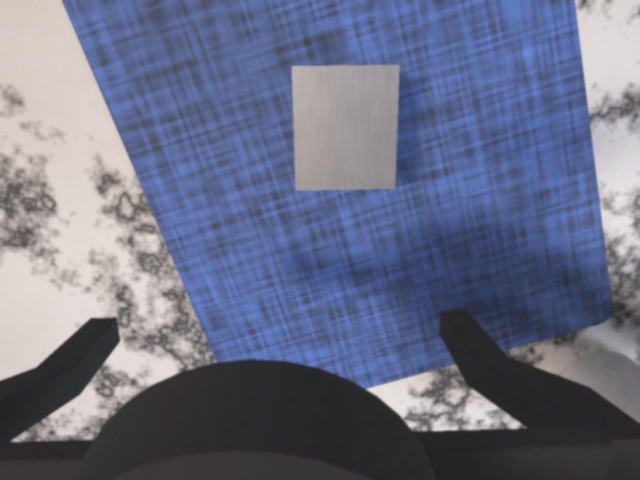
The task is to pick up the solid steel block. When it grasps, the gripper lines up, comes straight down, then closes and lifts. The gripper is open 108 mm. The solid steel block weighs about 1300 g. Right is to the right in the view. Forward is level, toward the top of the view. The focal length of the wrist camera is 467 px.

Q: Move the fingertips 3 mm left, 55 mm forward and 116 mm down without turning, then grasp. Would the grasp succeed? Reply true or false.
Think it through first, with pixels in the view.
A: Open fingertips: [182, 133] and [383, 131]
Their height above the table: 32 mm
Way in: a finger hits the solid steel block at [392, 125].
Answer: false

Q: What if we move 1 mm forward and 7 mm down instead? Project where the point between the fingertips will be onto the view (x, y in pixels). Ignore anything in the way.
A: [281, 314]

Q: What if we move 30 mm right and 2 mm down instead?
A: [367, 322]

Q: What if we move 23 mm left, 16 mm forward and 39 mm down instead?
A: [227, 246]

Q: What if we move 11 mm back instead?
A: [281, 354]

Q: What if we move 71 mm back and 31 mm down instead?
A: [288, 435]

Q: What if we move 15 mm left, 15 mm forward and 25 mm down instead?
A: [242, 259]

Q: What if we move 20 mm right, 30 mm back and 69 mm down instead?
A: [329, 313]

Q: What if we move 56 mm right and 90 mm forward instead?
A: [472, 38]
